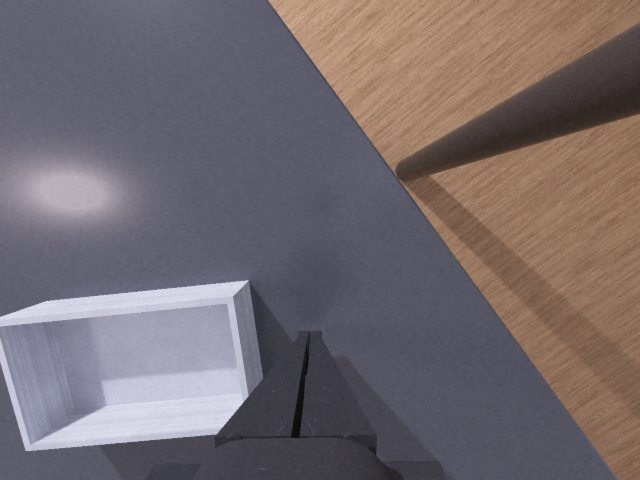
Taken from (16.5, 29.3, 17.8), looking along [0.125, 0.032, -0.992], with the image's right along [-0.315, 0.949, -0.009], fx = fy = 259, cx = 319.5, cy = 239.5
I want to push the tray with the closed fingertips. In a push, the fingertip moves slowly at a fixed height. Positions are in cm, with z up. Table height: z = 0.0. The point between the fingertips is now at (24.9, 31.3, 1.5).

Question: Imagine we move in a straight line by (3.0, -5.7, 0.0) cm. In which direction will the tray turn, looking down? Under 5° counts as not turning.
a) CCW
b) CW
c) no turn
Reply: c

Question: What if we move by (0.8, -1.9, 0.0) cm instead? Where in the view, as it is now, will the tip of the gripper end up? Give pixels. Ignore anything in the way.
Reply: (279, 338)
